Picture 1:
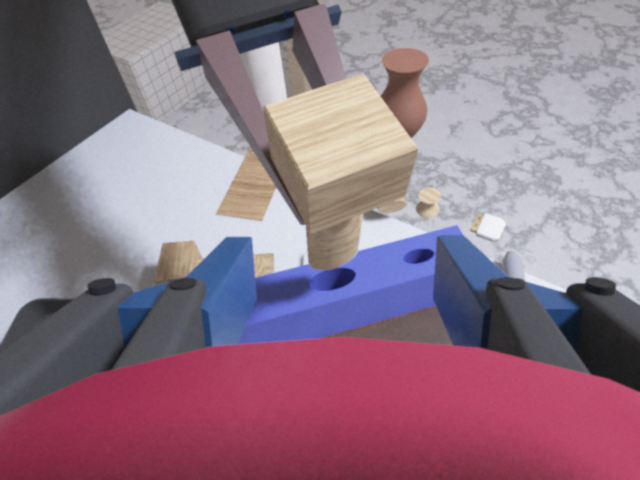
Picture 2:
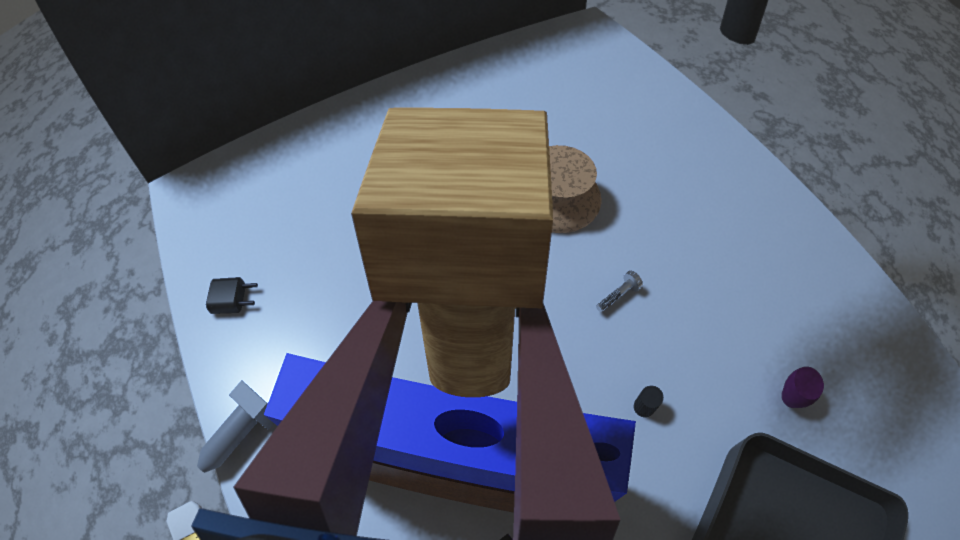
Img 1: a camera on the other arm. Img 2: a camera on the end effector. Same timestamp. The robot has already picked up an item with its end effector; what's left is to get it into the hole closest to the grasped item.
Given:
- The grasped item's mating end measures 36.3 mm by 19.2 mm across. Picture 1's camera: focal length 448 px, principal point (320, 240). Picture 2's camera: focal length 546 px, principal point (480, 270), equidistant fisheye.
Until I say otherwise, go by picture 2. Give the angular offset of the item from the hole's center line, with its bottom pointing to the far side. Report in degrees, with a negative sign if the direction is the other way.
-10
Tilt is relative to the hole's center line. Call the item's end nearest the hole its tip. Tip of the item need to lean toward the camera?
No
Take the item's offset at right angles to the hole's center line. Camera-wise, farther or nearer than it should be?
Farther
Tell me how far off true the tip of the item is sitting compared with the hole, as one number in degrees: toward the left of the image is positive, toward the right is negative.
3°
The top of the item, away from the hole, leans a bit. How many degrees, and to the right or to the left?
3° to the right
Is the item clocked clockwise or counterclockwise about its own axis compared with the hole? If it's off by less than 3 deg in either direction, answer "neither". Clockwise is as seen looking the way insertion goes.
Counterclockwise
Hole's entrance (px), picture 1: (332, 279)
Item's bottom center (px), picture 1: (333, 254)
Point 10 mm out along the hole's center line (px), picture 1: (332, 271)
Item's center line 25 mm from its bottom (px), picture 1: (334, 236)
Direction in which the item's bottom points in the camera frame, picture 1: [0.01, 0.49, 0.87]
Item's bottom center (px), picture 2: (469, 378)
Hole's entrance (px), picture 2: (468, 428)
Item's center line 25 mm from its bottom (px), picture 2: (468, 347)
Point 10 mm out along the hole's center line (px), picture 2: (467, 423)
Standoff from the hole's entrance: 45 mm
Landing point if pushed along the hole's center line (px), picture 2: (474, 408)
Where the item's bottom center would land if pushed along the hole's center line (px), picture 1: (336, 290)
